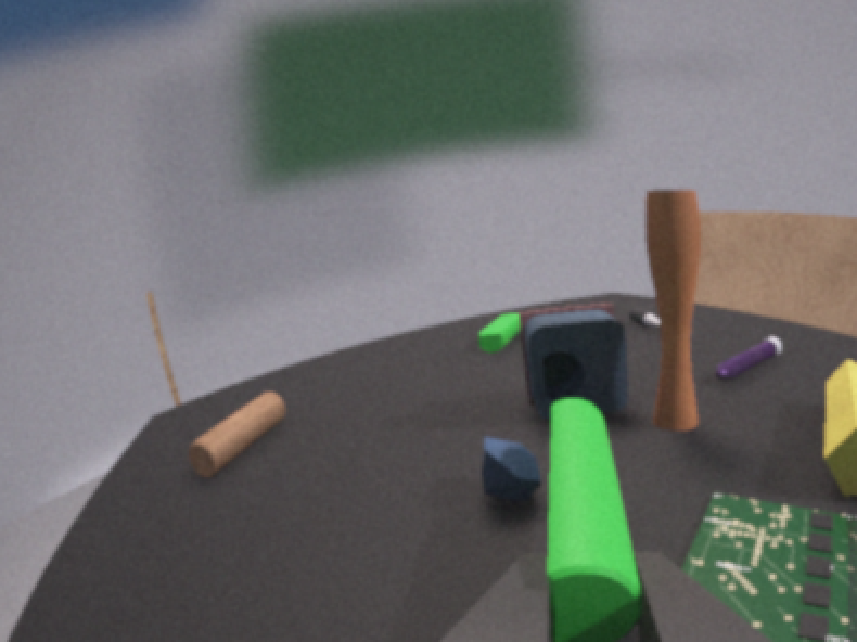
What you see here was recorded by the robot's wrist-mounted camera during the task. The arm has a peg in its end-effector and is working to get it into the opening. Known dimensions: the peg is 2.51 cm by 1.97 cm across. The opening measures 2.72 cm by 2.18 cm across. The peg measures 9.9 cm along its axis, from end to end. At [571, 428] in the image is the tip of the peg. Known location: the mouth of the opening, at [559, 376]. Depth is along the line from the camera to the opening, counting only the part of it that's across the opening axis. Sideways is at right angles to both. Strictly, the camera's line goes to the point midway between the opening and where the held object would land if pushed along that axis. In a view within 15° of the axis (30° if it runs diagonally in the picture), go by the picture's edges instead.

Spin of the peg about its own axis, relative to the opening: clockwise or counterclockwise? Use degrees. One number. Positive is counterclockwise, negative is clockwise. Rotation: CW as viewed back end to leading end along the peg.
-5

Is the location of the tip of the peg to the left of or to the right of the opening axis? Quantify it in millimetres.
left, 5 mm

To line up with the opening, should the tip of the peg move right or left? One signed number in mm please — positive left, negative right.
-5

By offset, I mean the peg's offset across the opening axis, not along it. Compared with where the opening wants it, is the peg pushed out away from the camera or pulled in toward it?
Pulled in

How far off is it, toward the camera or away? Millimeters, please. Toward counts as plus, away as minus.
+4 mm

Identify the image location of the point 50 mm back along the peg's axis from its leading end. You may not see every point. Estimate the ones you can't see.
[575, 494]

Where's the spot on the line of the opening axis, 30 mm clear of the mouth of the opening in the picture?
[567, 392]

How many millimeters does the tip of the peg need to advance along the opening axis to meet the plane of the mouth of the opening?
Unclear at this size: roughly 60 to 88 mm. A closer look would settle it.

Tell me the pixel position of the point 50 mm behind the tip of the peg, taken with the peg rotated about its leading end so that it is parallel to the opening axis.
[598, 491]

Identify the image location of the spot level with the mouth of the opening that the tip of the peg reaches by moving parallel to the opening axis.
[547, 373]
